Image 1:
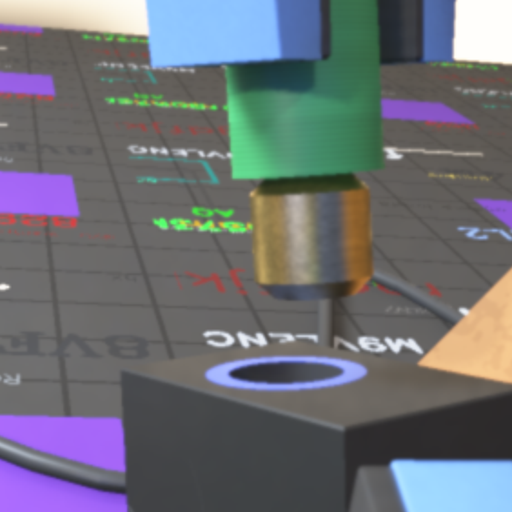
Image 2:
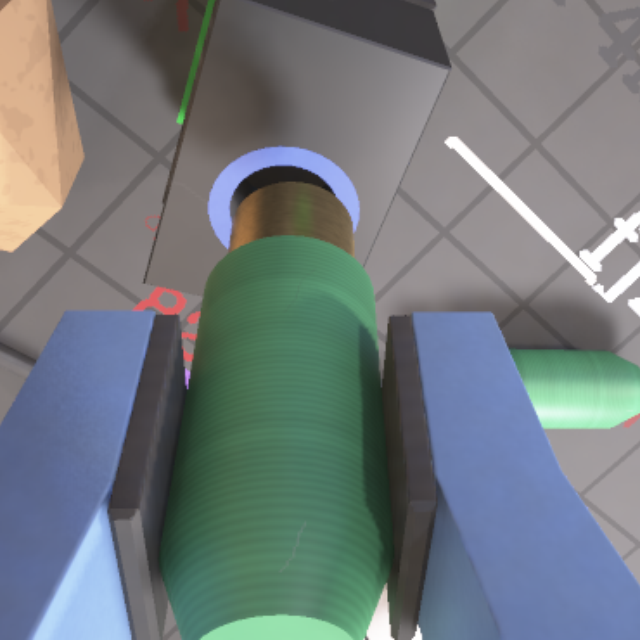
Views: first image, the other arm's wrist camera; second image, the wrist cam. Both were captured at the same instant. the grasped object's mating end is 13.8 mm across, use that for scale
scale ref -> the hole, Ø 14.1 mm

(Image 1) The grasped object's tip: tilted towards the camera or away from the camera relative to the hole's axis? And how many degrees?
Towards, 1 degree

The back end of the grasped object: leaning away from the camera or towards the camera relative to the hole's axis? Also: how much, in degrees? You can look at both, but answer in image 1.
Away, 1 degree

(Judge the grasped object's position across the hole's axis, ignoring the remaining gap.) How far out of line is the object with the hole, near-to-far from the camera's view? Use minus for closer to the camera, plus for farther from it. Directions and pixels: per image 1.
-4.1 mm

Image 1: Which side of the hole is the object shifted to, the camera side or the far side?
The camera side, 4.1 mm.

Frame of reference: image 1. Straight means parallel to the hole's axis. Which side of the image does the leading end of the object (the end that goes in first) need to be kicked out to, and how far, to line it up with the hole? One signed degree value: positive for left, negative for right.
2°
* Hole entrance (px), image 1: [285, 372]
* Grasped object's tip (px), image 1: [314, 295]
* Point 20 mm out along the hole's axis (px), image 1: [281, 206]
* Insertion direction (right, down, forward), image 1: [0.04, 0.99, 0.16]
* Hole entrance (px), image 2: [284, 211]
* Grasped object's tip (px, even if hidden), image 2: [293, 221]
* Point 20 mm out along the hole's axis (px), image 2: [278, 312]
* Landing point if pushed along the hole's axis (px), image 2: [295, 176]
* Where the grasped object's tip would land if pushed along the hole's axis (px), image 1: [316, 378]

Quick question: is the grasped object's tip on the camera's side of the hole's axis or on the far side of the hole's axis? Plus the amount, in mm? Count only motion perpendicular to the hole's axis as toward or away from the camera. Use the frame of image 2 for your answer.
Camera's side, 5.4 mm

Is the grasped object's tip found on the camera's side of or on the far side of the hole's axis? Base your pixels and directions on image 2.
Camera's side
